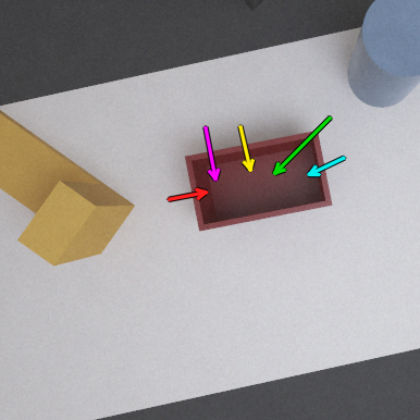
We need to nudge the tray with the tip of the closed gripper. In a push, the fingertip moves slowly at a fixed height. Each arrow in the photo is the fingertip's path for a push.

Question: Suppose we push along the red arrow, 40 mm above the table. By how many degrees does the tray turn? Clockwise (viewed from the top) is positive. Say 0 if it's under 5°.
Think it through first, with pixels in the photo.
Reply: The push goes from [169, 199] to [205, 192].
In the photo, it goes mostly right.
The center of mass is at [262, 182].
The push's line passes through the center of mass.
Pushing right, through the center of mass, slides it with almost no turn.
Answer: 0
